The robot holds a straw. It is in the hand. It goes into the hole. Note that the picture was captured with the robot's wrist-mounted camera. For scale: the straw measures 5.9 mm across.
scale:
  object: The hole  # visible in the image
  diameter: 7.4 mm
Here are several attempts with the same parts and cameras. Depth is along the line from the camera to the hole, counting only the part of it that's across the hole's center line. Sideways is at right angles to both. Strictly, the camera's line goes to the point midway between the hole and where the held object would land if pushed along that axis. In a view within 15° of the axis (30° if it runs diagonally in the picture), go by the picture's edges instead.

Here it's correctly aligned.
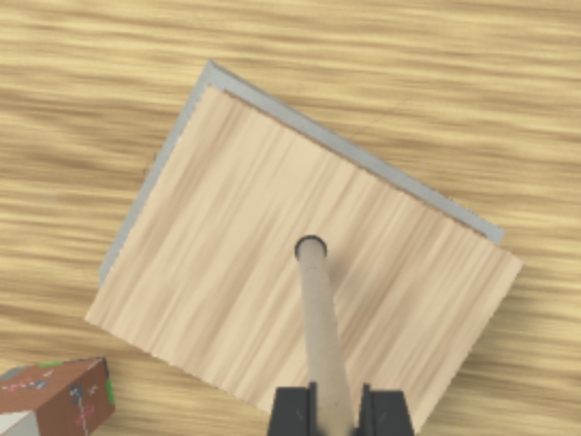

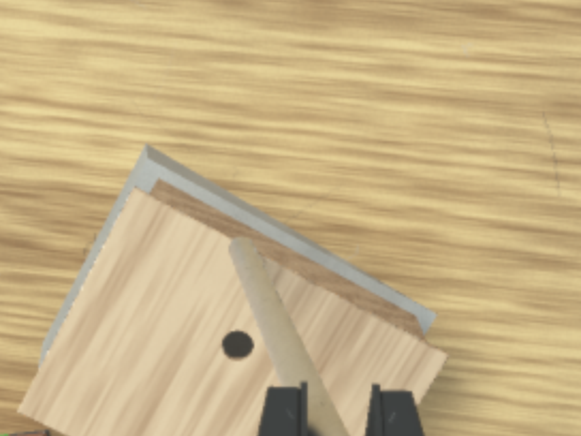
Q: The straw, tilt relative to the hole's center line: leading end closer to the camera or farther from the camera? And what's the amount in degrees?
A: farther, 1.4°
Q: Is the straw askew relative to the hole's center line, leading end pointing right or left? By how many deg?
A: left, 7.9°
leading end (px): (241, 249)
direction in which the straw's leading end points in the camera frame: [-0.16, -0.28, 0.95]

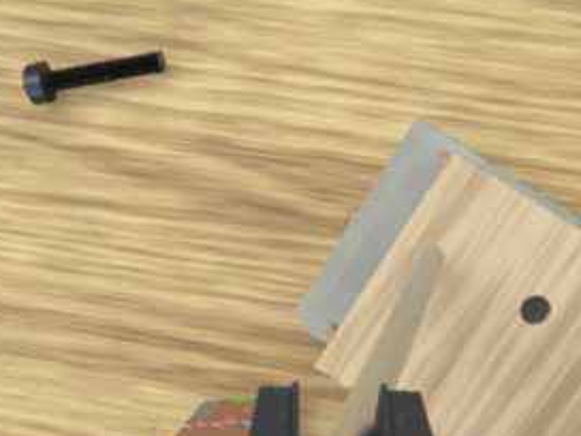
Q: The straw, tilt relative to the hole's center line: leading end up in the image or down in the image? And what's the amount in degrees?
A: down, 0.5°
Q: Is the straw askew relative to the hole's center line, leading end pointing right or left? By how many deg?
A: right, 13.8°
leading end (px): (431, 258)
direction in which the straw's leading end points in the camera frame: [0.22, -0.26, 0.94]

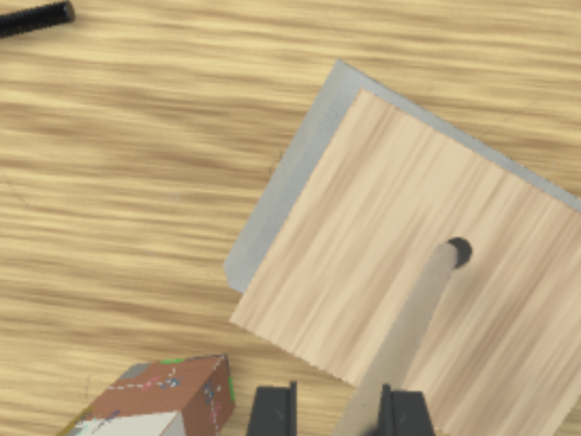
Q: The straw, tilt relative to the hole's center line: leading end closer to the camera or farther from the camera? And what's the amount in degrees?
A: farther, 9.2°
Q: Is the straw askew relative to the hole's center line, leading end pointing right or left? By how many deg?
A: right, 12.2°
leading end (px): (445, 255)
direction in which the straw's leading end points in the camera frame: [0.24, -0.27, 0.93]

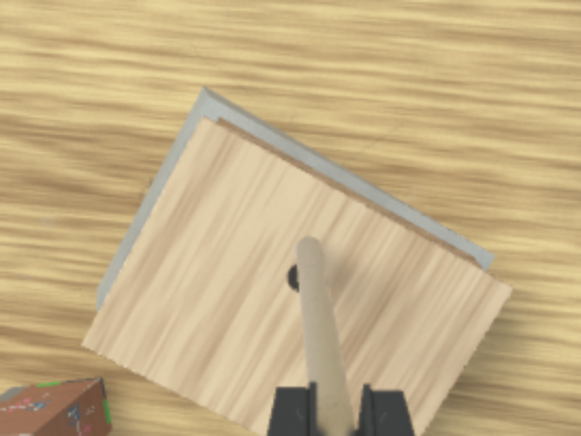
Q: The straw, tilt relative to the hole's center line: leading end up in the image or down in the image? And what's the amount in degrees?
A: up, 0.3°
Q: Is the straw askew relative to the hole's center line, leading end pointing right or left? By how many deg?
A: left, 0.3°
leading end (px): (308, 249)
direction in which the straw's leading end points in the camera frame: [-0.03, -0.28, 0.96]

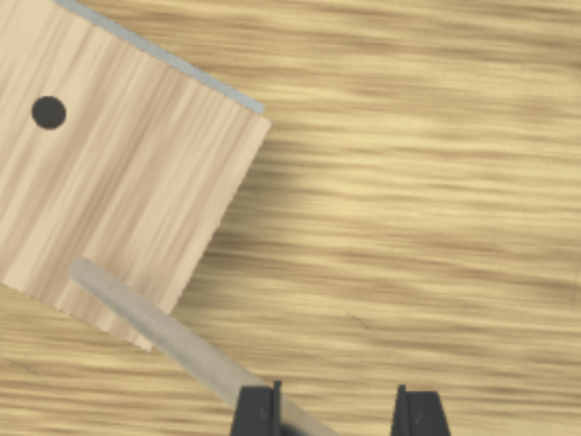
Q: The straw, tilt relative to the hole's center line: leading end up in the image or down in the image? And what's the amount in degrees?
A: down, 1.2°
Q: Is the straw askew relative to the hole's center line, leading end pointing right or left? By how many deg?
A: left, 18.9°
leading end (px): (81, 270)
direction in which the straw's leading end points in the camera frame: [-0.46, -0.23, 0.86]

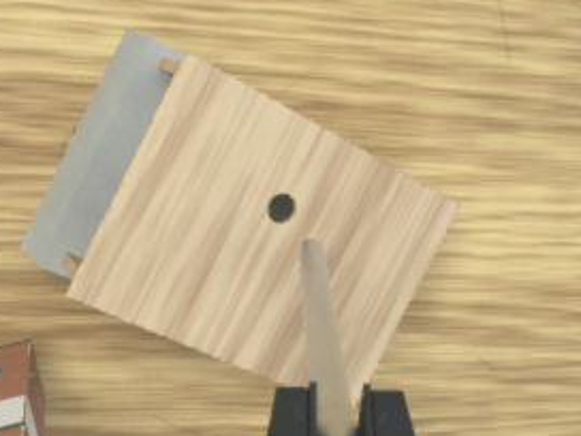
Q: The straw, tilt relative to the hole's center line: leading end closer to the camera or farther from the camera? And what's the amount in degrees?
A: farther, 18.5°
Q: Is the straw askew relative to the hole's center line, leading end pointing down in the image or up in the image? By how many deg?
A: up, 10.2°
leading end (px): (310, 251)
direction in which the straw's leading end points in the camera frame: [-0.02, -0.28, 0.96]

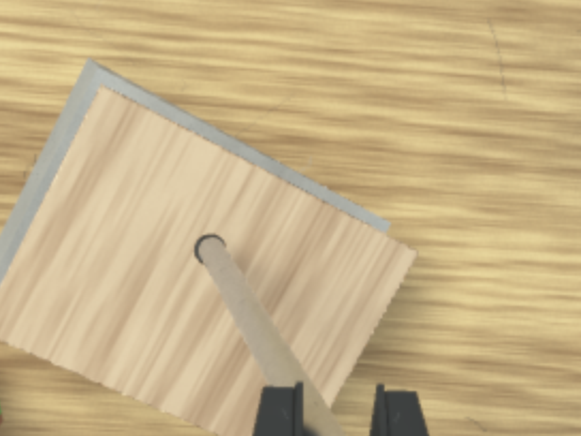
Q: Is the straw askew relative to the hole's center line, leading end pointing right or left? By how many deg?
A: left, 1.7°
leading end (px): (211, 250)
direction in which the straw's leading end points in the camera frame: [-0.22, -0.28, 0.94]
